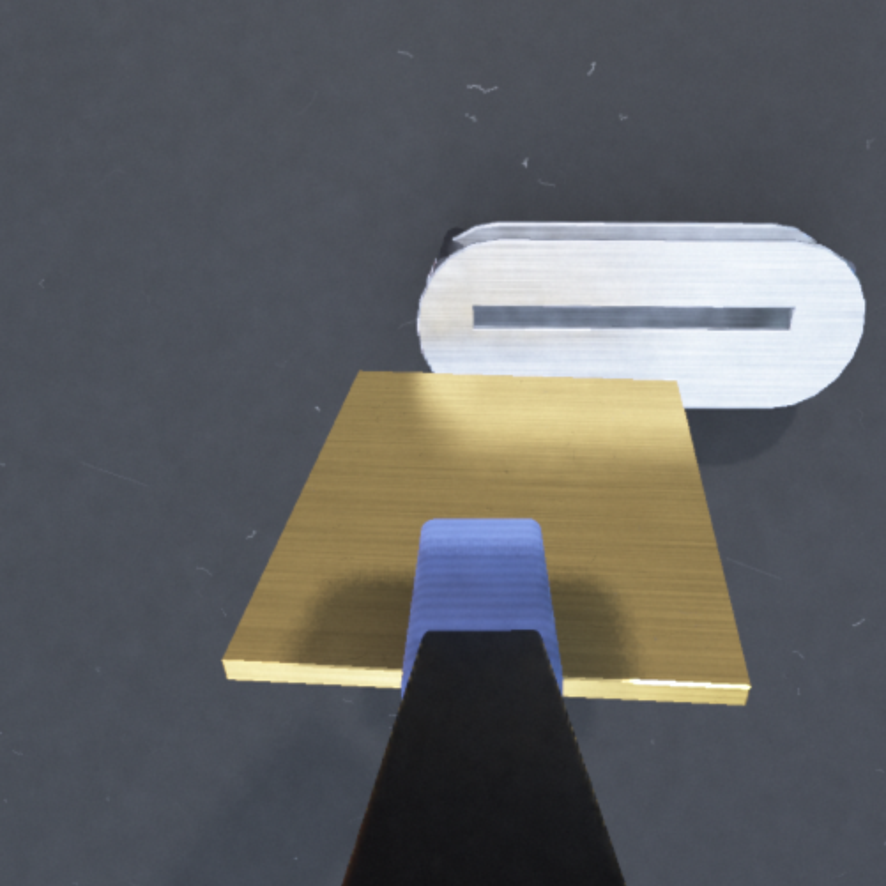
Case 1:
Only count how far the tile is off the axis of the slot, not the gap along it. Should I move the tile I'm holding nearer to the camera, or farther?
I should move it nearer.

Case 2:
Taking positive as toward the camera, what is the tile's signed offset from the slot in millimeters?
-3.2 mm

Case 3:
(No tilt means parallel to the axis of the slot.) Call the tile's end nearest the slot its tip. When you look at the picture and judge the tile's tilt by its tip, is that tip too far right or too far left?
The tip is too far right.

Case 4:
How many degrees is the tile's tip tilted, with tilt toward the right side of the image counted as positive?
4°

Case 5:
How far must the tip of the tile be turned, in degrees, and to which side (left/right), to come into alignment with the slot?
4 degrees, left

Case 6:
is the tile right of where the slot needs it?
no

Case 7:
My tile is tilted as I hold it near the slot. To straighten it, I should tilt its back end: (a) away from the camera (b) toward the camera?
b

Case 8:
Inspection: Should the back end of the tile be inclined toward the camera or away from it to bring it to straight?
The back end should be inclined 4° toward the camera.
